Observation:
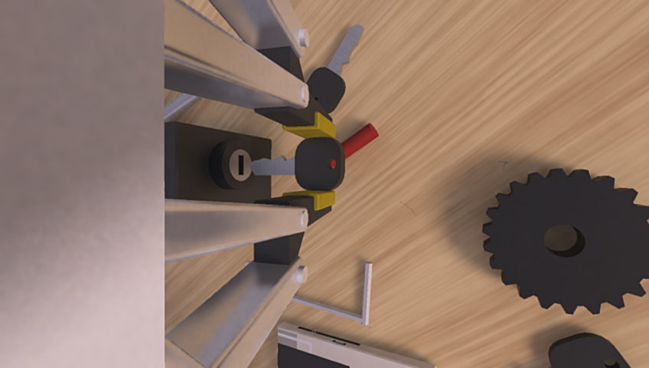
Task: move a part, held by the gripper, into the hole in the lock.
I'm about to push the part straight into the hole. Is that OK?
Yes. It's lined up and straight, so guide it straight in.
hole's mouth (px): (241, 165)
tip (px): (252, 165)
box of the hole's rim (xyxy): [238, 154, 243, 175]
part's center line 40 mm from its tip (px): (328, 164)
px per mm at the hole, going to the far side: 1.5
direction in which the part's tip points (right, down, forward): [-0.88, -0.02, 0.48]
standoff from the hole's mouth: 7.1 mm
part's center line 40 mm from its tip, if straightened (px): (328, 164)
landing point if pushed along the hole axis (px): (240, 165)
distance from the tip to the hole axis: 0.3 mm
